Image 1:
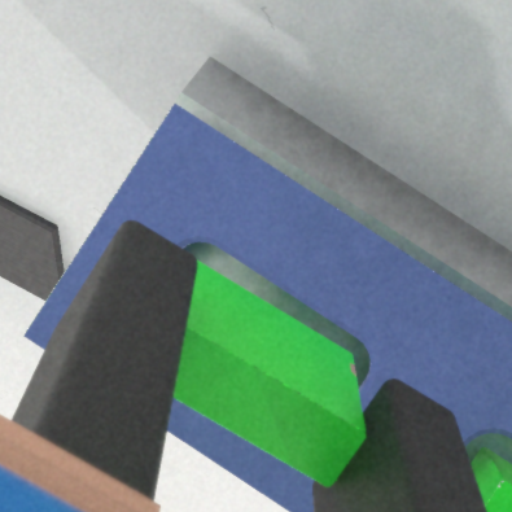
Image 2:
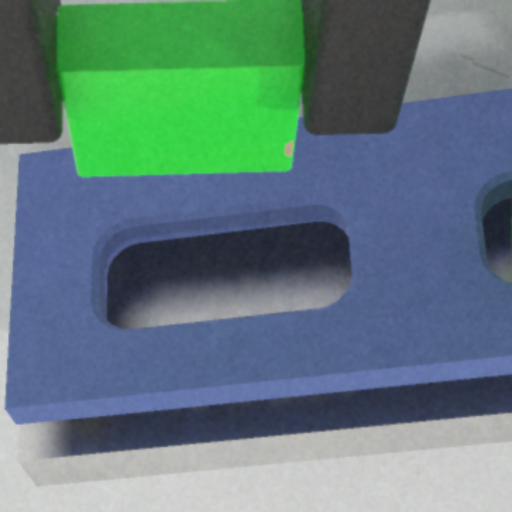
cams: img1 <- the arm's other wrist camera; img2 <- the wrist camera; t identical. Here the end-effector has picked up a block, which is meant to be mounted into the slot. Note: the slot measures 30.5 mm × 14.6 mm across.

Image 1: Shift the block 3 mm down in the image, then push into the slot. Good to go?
No. Swing the block's back end 3° left and 15° up in the image, pivoting on its leading end. Then make that move, and slide it straight in.
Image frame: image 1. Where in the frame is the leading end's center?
[256, 330]
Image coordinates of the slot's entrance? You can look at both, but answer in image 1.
[256, 339]
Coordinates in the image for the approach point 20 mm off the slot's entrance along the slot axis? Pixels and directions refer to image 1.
[245, 357]
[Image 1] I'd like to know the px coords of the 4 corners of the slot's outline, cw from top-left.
[190, 229], [383, 356], [323, 449], [130, 322]
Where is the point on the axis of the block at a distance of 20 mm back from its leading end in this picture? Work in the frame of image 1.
[253, 399]
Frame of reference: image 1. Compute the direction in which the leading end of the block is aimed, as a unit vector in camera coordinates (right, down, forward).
[-0.02, -0.24, 0.97]
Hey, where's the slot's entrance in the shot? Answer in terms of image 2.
[221, 262]
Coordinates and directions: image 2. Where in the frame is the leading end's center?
[183, 143]
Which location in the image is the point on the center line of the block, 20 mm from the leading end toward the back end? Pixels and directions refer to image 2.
[180, 43]
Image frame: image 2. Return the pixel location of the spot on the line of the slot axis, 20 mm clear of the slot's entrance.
[188, 160]
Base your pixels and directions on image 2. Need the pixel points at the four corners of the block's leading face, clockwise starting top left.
[76, 116], [288, 110], [292, 171], [77, 177]
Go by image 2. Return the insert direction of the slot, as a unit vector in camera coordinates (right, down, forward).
[0.18, 0.44, 0.88]
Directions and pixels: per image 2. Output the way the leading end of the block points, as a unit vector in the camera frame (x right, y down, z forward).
[-0.01, 0.28, 0.96]
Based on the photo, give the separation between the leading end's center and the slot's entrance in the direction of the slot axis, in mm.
19 mm
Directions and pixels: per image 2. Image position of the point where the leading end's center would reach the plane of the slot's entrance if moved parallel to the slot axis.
[215, 240]
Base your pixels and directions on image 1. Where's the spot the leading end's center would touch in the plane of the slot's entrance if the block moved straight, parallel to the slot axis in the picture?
[265, 315]
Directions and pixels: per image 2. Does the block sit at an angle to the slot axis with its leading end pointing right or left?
left
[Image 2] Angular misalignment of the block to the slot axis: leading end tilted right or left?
left
